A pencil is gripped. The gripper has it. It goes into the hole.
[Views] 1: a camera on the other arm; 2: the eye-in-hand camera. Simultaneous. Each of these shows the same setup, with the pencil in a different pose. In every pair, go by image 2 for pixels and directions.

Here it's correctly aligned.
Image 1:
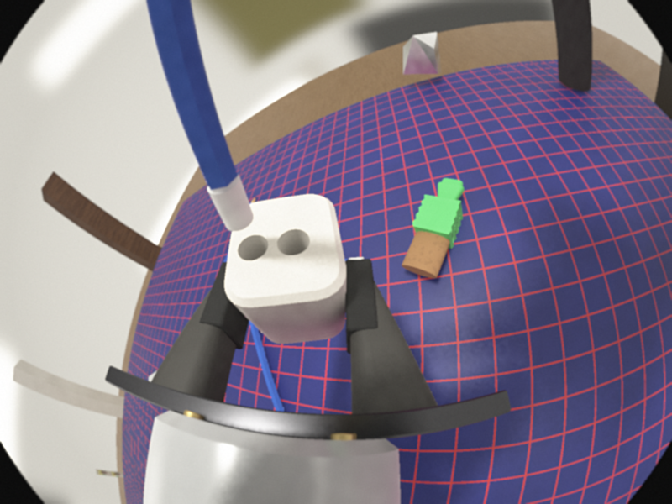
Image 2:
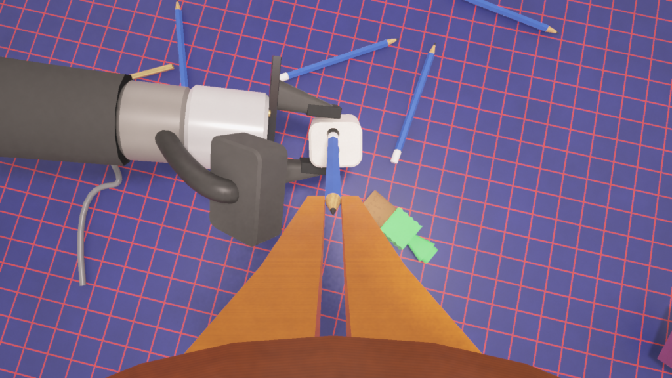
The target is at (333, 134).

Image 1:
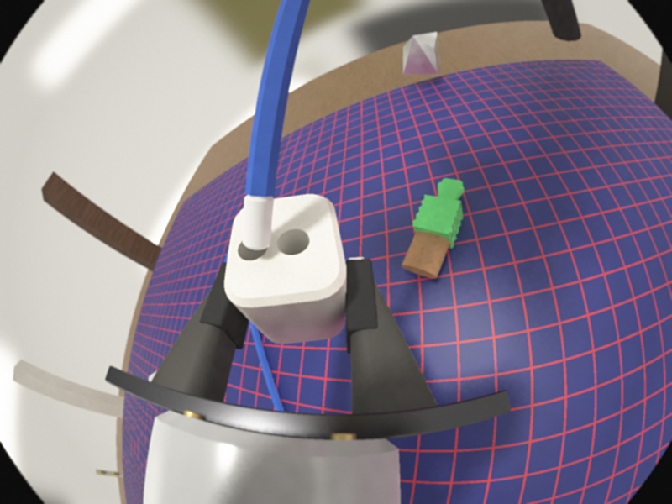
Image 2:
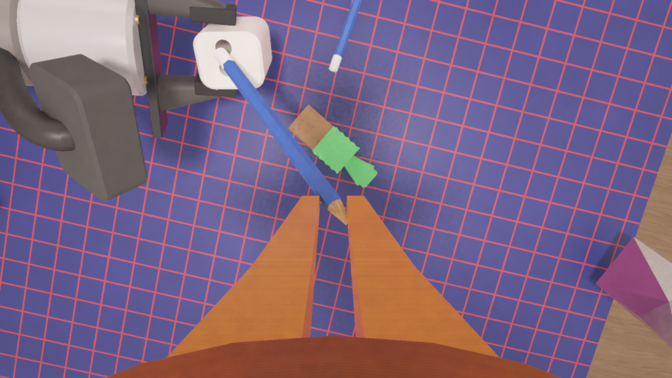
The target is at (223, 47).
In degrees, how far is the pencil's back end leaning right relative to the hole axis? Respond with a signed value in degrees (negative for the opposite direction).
31
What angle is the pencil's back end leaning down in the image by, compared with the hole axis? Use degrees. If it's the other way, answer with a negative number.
14
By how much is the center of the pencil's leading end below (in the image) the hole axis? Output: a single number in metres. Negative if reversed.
0.0022
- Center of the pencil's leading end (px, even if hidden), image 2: (219, 53)
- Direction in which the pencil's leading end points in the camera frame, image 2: [-0.52, -0.67, 0.53]

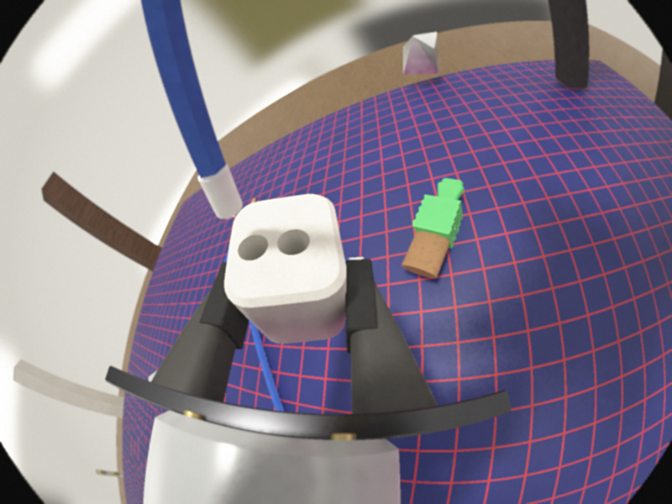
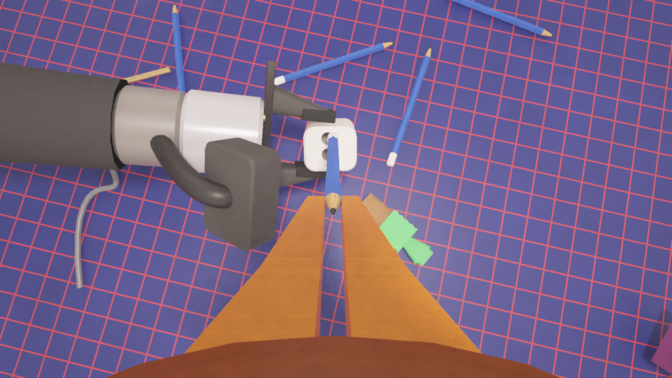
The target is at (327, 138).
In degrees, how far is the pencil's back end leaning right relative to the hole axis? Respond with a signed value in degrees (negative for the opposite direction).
0
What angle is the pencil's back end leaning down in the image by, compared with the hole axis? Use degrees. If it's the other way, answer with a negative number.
0
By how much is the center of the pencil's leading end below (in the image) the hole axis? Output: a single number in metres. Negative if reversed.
-0.0033
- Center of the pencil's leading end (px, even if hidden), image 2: (333, 137)
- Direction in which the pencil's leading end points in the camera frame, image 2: [0.00, -0.33, 0.94]
